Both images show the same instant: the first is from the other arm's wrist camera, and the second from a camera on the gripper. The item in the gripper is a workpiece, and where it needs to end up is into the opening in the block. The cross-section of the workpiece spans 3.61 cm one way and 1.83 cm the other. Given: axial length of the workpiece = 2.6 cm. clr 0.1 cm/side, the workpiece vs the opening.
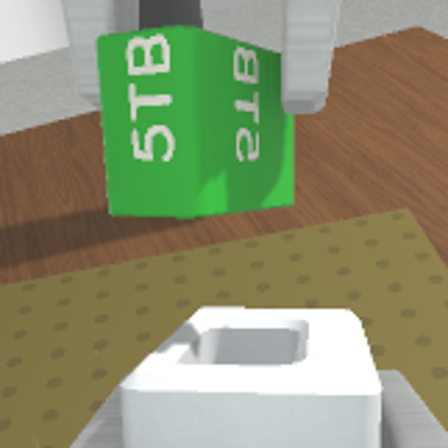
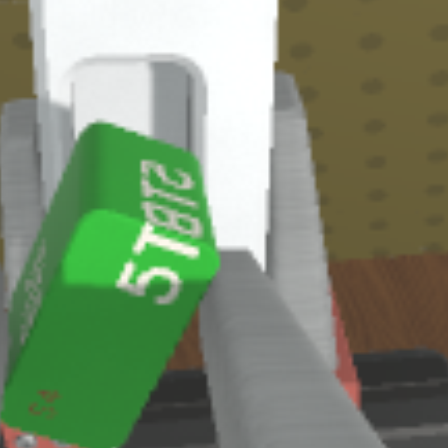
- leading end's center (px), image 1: (209, 209)
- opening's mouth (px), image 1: (242, 337)
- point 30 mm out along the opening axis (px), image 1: (241, 167)
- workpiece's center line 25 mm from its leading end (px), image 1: (204, 55)
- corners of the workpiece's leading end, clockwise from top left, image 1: (104, 215), (220, 203), (296, 205), (194, 218)
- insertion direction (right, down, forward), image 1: [0.00, 0.97, 0.25]
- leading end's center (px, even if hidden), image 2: (101, 237)
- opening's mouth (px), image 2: (134, 173)
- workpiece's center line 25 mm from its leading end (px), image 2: (102, 338)
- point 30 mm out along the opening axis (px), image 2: (142, 260)
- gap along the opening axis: 22.9 mm
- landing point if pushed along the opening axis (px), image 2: (100, 174)
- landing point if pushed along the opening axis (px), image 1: (212, 336)
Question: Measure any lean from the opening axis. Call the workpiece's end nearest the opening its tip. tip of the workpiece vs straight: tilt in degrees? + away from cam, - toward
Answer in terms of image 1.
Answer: +3°
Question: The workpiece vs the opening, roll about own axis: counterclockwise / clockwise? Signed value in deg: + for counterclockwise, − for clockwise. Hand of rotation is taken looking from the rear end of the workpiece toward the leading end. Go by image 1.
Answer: -23
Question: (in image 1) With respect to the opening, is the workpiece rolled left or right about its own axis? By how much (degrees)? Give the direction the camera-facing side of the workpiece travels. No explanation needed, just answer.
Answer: left, 23 deg
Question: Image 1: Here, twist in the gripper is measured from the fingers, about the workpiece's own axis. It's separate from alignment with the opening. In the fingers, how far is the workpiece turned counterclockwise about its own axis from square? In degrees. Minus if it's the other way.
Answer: -23
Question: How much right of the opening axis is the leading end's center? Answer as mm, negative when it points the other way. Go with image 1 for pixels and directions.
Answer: -5.7
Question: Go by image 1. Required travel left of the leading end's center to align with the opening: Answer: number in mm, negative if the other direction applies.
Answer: -5.7
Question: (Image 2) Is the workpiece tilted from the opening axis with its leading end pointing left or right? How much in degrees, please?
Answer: 0 deg
